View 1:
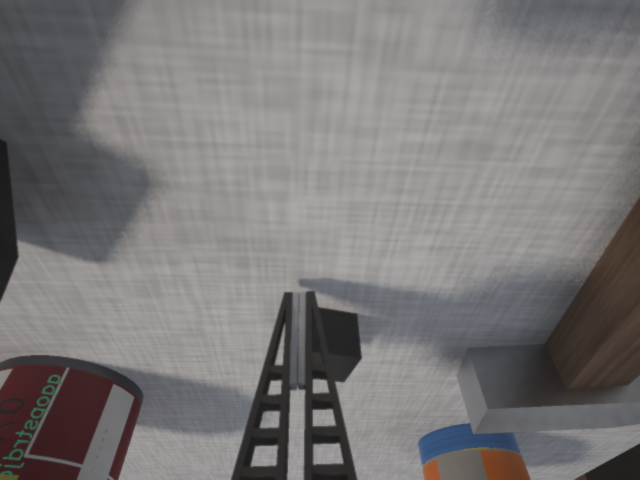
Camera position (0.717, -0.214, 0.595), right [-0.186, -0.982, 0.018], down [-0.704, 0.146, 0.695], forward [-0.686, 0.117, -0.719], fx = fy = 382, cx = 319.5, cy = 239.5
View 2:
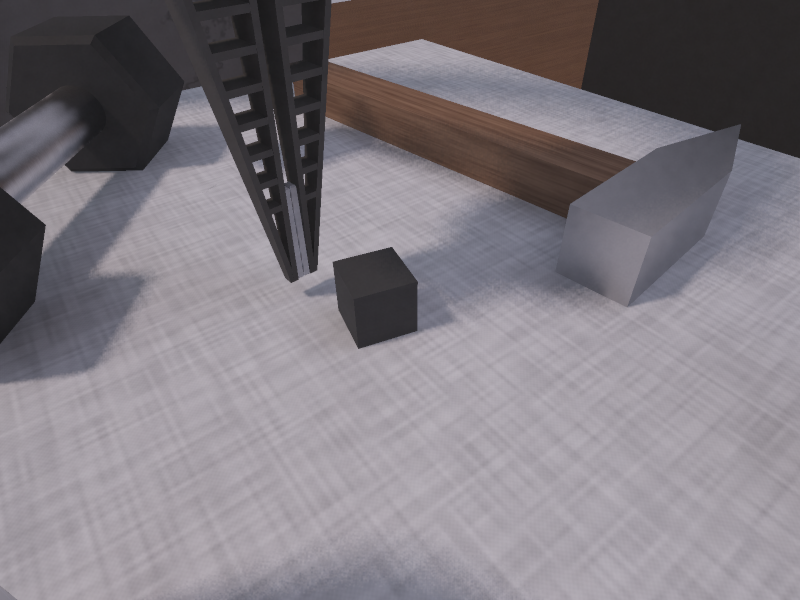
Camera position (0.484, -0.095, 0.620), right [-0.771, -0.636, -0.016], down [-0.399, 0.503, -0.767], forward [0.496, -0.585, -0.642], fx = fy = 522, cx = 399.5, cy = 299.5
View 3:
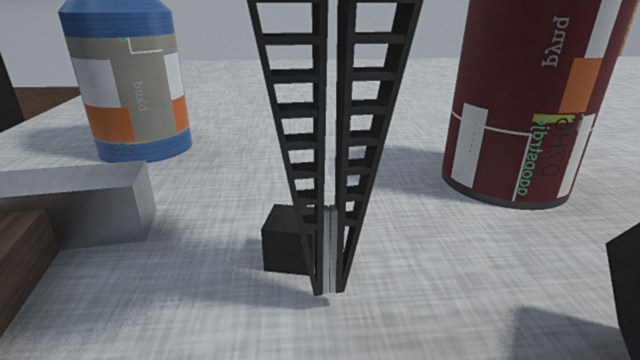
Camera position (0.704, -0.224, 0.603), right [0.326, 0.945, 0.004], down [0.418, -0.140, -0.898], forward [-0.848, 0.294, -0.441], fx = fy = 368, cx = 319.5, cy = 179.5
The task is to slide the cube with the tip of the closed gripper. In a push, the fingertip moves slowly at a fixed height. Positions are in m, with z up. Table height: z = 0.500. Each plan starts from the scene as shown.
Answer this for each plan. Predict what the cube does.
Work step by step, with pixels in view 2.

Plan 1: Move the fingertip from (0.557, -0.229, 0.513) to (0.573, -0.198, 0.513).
Center of mass: (375, 296)
Path: (486, 259) to (394, 284)
The line of the push goes through the center of mass.
That leaves almost no lever to turn it.
Answer: It slides along with almost no turn.

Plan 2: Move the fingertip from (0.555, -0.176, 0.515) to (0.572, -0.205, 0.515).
Center of mass: (375, 296)
Path: (390, 342) to (409, 273)
Looking along the push, its line passes 0.010 m right of the center of mass.
Pushing on the right turns it counterclockwise.
Answer: It slides, and turns counterclockwise by about 40° (seen from above).

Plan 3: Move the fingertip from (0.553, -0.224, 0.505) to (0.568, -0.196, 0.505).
Center of mass: (375, 296)
Path: (485, 287) to (400, 311)
Looking along the push, its line passes 0.005 m left of the center of mass.
Pushing on the left turns it clockwise.
Answer: It slides, and turns clockwise by about 30° (seen from above).

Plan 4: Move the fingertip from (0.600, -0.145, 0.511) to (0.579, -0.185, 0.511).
Center of mass: (375, 296)
Path: (210, 341) to (353, 301)
The line of the push goes through the center of mass.
That leaves almost no lever to turn it.
Answer: It slides along with almost no turn.
